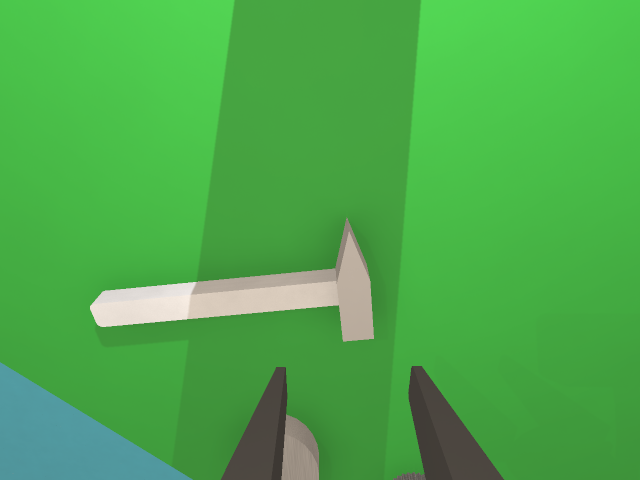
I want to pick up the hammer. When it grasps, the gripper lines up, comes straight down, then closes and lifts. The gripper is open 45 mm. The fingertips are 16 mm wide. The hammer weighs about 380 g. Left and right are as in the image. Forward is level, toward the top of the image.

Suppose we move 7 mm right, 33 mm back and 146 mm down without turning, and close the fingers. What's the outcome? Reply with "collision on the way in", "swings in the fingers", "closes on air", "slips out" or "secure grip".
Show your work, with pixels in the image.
Open fingertips: [312, 262] and [374, 262]
Their height above the table: 15 mm
Way in: clear.
The fingers overlap it by 9 mm from their tips.
Width at the pads: 21 mm
Once gripped, the pads press on it about 15° from head-on.
Weight: about 380 g
Center of mass: [337, 291], 29 mm horizontally from the middle of where it's gripped
The pads can hold that.
Answer: secure grip
